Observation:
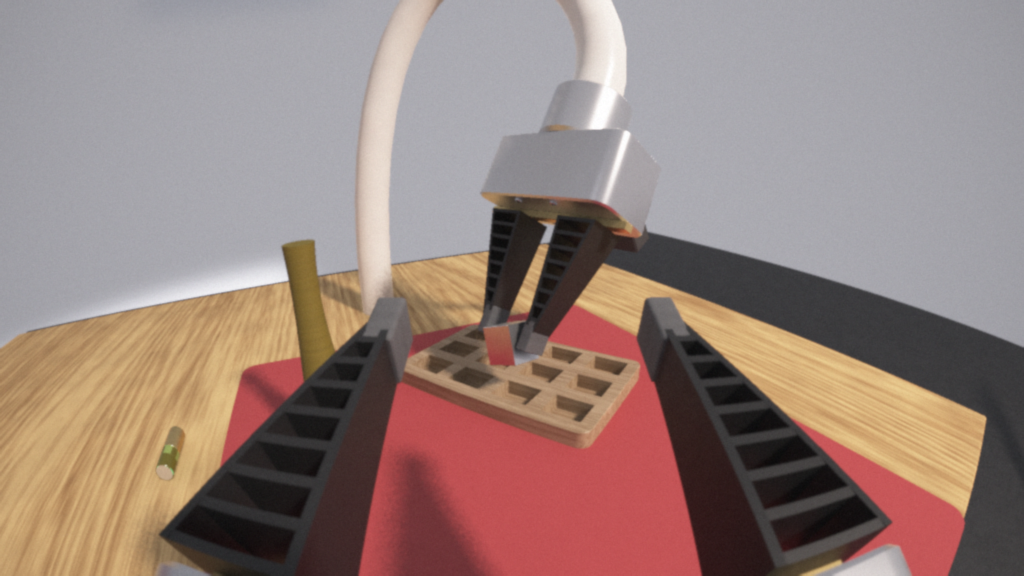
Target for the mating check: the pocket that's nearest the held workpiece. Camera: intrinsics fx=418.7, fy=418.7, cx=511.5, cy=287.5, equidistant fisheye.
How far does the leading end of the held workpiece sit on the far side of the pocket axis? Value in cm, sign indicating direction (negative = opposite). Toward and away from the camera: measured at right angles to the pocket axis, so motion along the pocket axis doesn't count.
-0.14
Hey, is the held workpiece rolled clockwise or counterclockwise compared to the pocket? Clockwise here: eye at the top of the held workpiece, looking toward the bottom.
clockwise
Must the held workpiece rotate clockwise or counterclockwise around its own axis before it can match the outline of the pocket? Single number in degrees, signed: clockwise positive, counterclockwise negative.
-15
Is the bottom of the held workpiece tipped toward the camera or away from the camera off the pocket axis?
toward
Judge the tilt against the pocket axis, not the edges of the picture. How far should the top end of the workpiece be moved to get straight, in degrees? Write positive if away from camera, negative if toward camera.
-19°
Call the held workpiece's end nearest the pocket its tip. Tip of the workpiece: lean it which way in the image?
Left
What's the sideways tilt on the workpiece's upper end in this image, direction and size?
Left, 8°
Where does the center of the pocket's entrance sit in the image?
x=516, y=391
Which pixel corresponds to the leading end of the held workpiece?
x=514, y=362
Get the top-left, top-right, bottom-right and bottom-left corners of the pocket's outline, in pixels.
x=490, y=393, x=508, y=379, x=542, y=390, x=525, y=405
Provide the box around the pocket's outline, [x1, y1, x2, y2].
[490, 379, 542, 405]
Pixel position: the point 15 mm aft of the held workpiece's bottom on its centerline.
x=510, y=341
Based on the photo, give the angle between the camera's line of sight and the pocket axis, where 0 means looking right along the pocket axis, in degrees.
58°
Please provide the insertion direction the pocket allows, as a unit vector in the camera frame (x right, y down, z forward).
[0.03, 0.95, 0.30]
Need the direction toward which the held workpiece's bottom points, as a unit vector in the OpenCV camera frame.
[0.18, 0.98, -0.03]
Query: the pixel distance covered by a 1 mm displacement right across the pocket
1.4
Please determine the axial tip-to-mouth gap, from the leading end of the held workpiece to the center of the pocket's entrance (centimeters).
2.60 cm
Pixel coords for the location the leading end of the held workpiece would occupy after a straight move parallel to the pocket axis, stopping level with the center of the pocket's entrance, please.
x=515, y=393
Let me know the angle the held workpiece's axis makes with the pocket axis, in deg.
21°
